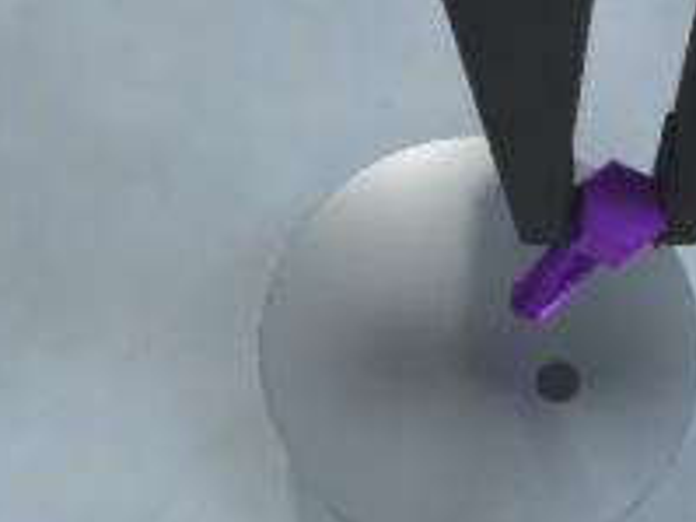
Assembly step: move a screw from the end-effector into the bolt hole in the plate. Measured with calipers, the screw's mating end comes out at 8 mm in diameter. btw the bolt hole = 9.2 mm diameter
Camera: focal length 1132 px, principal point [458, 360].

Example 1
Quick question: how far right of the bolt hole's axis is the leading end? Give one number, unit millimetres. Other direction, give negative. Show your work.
Leading end at [529, 300], bolt hole at [557, 380]
Gap along the axis ≈ 24.4 mm
Pushed straight in, it lands at [522, 333]
Its miss has a component of 34.6 px left
Scale that way ≈ 4.94 px/mm
Offset = 34.6 / 4.94 = 7.0 mm
So: -7.0
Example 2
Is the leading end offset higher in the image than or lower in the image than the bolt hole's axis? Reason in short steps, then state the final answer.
Leading end at [529, 300], bolt hole at [557, 380]
Gap along the axis ≈ 24.4 mm
Pushed straight in, it lands at [522, 333]
Its miss has a component of 47.4 px up in the image
Scale that way ≈ 4.82 px/mm
Offset = 47.4 / 4.82 = 9.8 mm
So: Higher
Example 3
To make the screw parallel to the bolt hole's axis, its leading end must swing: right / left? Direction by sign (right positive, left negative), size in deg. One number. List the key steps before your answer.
Leading end at [529, 300]
50 mm back along its center line: [621, 207]
If it were straight, that would be at [551, 201]
The difference has a component of 69.9 px right
At about 7.15 px/mm, that's 69.9 / 7.15 = 9.8 mm
Its back end leans asin(9.8 / 50) = 11° that way, so its leading end points left
So: 11
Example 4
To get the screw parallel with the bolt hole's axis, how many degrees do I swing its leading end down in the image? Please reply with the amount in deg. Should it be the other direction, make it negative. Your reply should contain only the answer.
0
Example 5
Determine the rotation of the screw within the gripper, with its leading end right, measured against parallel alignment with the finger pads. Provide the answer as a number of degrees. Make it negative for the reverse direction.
-11
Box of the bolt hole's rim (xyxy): [534, 358, 580, 403]
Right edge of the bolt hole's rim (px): [580, 380]
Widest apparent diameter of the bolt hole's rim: 46 px
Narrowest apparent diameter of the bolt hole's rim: 44 px
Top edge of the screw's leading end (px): [529, 280]
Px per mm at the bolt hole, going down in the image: 4.9
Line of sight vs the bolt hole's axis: 13°
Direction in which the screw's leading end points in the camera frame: [-0.20, 0.21, 0.96]
